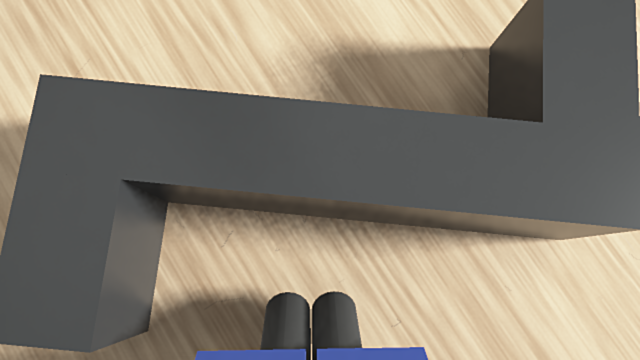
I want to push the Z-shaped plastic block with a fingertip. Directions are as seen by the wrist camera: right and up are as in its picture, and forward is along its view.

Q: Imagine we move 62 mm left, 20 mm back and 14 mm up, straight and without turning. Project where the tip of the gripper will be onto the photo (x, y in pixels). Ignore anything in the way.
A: [5, 278]

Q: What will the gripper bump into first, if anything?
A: The Z-shaped plastic block

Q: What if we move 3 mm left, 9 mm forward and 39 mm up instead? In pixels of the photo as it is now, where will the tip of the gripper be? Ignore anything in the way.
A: [298, 161]
